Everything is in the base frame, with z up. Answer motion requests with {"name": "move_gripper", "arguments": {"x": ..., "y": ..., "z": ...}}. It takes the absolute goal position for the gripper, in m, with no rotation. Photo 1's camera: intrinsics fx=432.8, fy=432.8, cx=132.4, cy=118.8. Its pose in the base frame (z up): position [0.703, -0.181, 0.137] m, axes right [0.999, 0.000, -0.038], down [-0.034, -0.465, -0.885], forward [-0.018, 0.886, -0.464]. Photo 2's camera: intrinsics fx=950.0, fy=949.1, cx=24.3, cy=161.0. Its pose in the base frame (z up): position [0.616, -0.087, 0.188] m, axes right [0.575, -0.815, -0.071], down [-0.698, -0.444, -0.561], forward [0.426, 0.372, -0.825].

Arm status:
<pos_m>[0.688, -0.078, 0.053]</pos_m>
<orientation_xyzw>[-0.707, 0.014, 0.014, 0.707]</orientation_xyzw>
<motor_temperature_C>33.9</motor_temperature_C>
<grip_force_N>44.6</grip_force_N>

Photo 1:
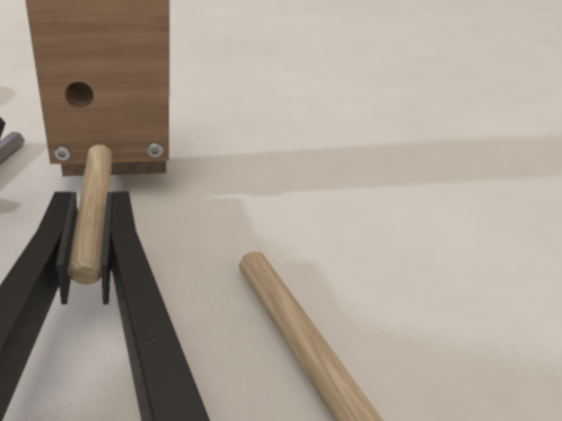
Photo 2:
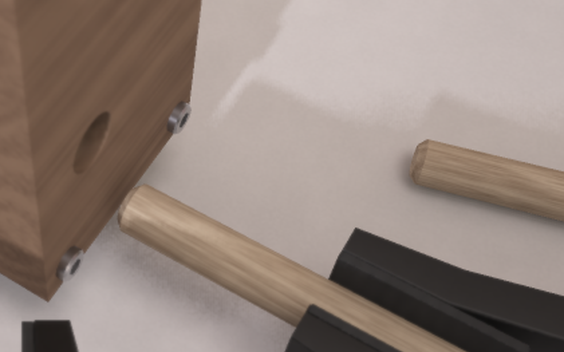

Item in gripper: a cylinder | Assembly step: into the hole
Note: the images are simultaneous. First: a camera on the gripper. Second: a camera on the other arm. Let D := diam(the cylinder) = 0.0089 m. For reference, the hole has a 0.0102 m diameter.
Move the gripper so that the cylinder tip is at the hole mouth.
{"name": "move_gripper", "arguments": {"x": 0.682, "y": -0.075, "z": 0.076}}
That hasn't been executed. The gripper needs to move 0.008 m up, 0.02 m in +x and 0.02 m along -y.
{"name": "move_gripper", "arguments": {"x": 0.708, "y": -0.098, "z": 0.061}}
